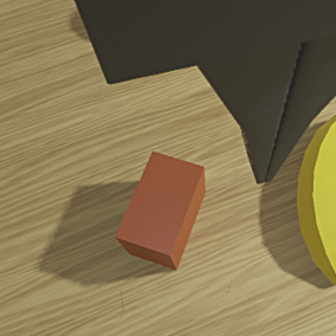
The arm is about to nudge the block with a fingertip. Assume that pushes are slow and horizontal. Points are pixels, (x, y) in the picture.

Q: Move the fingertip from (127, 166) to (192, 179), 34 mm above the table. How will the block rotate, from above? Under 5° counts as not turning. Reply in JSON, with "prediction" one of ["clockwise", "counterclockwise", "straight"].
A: {"prediction": "clockwise"}
